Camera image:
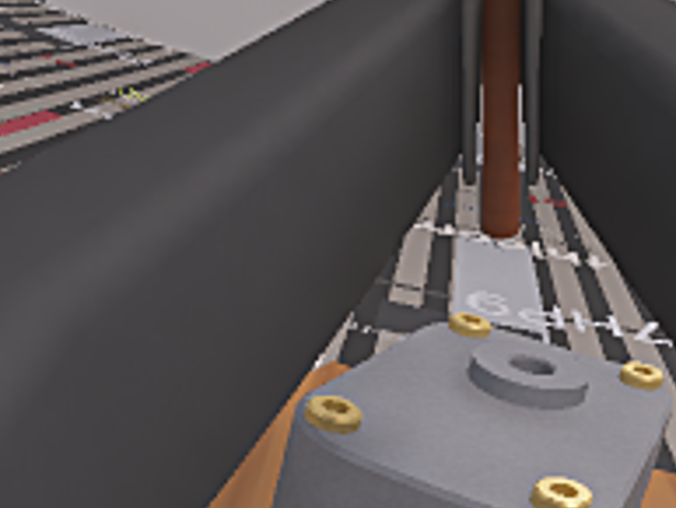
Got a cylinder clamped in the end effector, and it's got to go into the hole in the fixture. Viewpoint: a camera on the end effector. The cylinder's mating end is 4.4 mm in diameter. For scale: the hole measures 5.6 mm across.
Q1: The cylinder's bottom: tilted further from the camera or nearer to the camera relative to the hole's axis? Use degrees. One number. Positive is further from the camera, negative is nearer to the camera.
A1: 19

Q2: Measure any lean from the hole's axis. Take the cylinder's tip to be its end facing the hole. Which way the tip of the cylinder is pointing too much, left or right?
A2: It points too much to the right.

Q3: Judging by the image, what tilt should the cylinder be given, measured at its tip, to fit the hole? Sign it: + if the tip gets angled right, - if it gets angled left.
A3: -11°
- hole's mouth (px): (531, 364)
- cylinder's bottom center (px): (500, 234)
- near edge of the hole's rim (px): (530, 372)
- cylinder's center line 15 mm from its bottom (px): (500, 124)
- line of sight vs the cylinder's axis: 58°
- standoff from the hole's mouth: 17.2 mm
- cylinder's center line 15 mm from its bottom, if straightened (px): (530, 117)
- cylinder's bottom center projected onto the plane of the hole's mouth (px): (467, 359)
